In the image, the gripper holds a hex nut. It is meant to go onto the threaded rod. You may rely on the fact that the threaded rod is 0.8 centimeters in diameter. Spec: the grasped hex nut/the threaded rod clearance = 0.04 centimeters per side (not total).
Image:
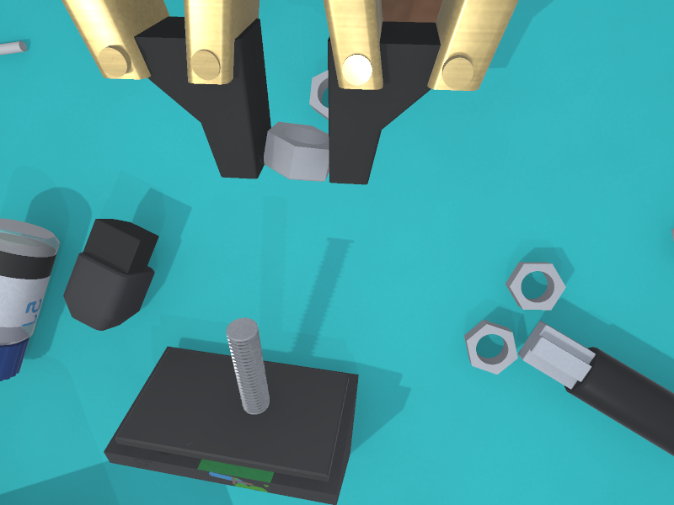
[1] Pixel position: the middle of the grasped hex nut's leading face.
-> (297, 167)
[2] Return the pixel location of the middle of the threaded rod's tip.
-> (242, 328)
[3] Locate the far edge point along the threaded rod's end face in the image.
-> (241, 317)
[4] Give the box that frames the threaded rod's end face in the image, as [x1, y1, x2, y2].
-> [226, 317, 257, 340]
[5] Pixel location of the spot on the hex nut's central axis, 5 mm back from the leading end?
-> (302, 144)
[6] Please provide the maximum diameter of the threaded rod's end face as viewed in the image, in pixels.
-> 32 px
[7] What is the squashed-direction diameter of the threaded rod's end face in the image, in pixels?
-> 22 px
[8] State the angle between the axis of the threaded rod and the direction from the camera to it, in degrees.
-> 44 deg
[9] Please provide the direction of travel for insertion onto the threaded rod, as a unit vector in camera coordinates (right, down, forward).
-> [0.00, 0.78, 0.63]
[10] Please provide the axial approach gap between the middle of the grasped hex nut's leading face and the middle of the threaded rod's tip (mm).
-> 39.7 mm
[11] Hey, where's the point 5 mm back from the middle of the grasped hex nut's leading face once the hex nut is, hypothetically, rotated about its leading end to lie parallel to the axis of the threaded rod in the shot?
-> (296, 144)
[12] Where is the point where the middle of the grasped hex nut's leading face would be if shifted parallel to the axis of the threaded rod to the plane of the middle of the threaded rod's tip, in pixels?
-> (306, 306)
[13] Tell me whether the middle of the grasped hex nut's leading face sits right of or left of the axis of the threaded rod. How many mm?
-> right, 16.6 mm
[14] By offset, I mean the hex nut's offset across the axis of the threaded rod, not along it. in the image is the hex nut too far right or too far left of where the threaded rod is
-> too far right
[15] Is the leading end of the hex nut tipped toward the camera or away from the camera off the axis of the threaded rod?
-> toward
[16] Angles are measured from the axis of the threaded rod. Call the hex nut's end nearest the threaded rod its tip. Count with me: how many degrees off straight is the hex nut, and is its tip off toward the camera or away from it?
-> 4 degrees, toward the camera.
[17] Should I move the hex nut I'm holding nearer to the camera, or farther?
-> I should move it nearer.
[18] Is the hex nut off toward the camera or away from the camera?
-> away from the camera
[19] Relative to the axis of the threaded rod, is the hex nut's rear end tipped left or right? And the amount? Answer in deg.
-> right, 15 deg
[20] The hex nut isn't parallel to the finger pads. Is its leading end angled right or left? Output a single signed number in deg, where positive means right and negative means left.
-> -13
